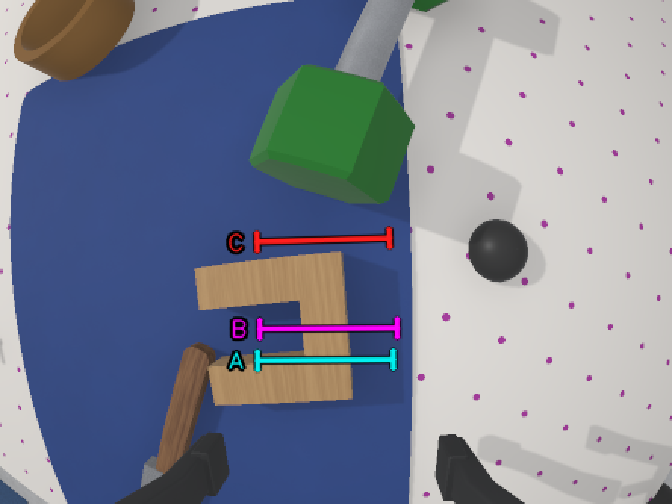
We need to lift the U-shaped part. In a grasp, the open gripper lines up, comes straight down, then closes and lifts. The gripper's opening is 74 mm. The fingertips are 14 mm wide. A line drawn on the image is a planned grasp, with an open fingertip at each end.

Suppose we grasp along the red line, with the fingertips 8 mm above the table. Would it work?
No.
